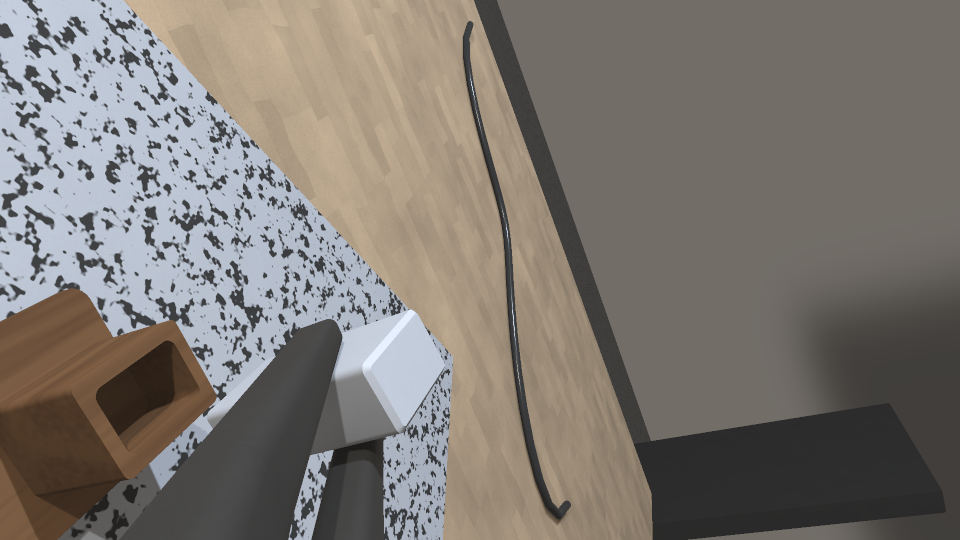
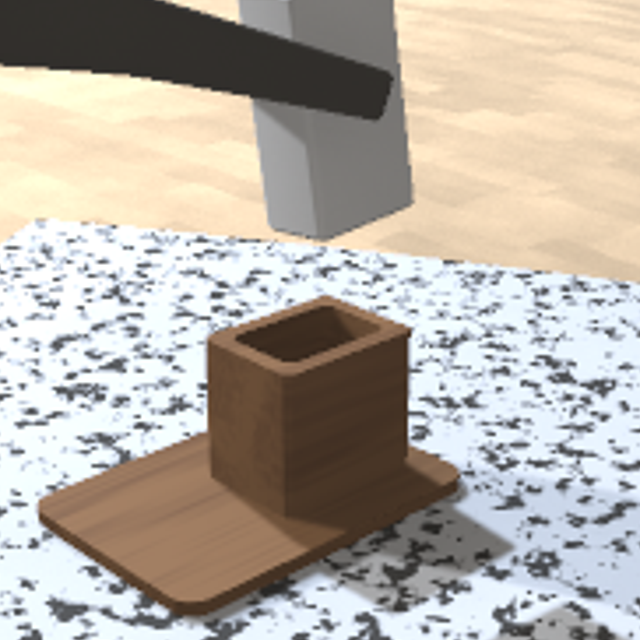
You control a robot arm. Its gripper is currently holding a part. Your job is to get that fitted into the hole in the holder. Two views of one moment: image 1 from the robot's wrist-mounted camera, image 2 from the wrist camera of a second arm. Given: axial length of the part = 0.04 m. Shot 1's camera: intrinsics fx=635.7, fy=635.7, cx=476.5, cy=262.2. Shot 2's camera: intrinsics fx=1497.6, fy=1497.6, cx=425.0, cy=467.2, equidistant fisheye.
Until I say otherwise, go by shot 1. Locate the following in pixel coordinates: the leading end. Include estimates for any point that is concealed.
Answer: [254, 412]

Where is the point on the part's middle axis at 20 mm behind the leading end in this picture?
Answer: [327, 391]

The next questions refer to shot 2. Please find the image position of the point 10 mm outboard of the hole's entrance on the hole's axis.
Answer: [308, 279]

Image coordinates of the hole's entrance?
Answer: [308, 333]

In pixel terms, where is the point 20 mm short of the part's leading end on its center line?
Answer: [328, 100]

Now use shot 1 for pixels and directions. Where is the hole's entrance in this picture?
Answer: [152, 393]

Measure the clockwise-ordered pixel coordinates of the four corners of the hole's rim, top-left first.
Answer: [91, 393], [170, 336], [203, 394], [132, 458]

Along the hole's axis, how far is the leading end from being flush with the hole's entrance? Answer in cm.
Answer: 2.34 cm

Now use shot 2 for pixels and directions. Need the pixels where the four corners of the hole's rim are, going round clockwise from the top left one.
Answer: [228, 337], [326, 303], [387, 328], [289, 365]

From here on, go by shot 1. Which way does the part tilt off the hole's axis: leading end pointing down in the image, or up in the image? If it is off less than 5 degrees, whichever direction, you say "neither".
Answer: neither

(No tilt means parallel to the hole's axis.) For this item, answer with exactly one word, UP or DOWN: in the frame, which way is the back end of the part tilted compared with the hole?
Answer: UP

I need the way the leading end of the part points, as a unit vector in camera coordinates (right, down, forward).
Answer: [-0.84, 0.31, 0.44]

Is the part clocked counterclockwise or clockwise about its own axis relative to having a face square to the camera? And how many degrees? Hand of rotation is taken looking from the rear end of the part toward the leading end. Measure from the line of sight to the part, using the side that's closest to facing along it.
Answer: 23 degrees counterclockwise

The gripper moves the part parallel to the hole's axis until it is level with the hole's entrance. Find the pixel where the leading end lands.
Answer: [170, 431]

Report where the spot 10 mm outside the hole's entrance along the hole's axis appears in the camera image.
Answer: [187, 385]

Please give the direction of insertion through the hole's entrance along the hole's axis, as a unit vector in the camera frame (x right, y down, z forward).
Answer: [-0.90, 0.26, 0.34]

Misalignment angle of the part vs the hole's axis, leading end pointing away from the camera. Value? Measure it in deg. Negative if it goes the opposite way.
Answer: +7

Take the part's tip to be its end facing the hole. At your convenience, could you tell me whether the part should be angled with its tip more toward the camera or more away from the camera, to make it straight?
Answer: Toward

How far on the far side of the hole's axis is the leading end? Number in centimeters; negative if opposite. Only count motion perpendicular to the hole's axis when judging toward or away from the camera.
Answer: +0.28

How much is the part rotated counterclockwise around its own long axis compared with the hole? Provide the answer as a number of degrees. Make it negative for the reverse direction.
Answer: 0

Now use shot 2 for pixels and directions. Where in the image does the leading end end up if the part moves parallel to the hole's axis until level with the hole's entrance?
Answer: [341, 349]

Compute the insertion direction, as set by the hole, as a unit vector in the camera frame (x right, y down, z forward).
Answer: [-0.03, 0.88, 0.47]

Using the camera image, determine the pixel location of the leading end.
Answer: [342, 218]

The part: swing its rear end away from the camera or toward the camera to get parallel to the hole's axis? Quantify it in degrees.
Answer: 1 degree toward
